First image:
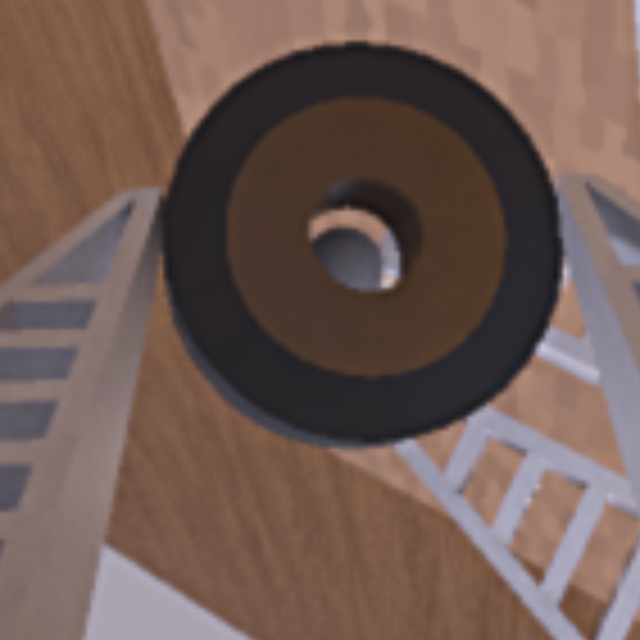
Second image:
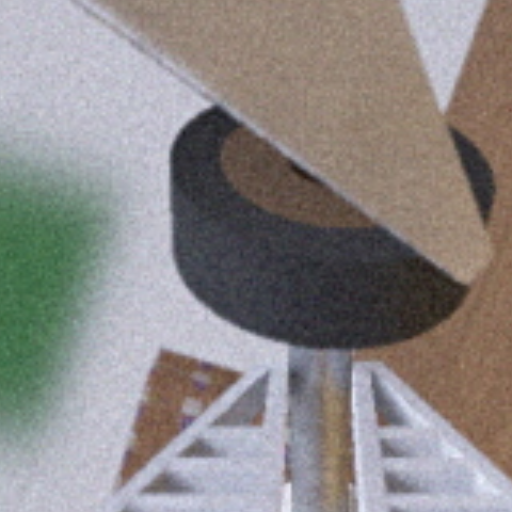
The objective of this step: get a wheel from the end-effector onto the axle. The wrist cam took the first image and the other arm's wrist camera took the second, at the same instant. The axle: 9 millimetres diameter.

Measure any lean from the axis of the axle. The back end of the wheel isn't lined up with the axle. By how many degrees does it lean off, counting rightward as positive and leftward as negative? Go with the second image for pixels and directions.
+5°

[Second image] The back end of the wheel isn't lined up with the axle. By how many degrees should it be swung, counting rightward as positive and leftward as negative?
-5°

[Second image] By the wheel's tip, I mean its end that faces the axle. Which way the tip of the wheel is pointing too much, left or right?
It points too much to the left.

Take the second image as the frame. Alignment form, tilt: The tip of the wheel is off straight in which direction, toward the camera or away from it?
The tip is off straight by 8° away from the camera.
